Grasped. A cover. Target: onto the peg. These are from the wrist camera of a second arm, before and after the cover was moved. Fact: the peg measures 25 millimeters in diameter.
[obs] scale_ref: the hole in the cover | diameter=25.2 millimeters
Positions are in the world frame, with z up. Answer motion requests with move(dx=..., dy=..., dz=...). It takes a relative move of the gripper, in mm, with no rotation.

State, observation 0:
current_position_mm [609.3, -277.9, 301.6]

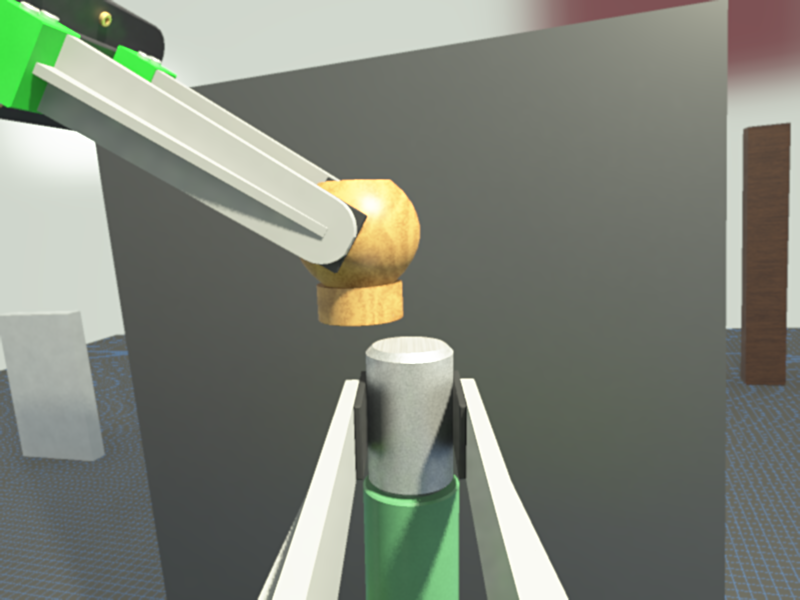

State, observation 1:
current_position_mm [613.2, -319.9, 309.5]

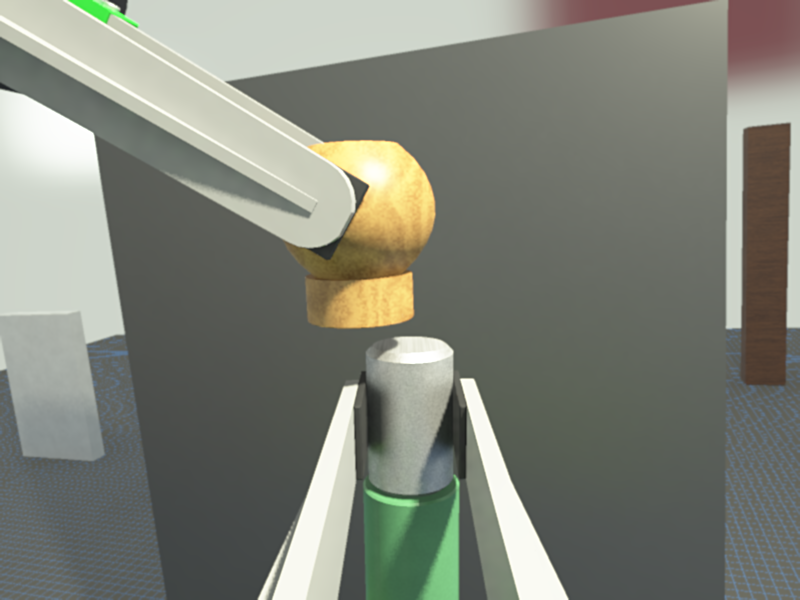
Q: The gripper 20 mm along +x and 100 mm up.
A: move(dx=20.0, dy=0.0, dz=100.0)
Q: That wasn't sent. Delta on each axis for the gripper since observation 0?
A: [3.9, -42.0, 7.9]
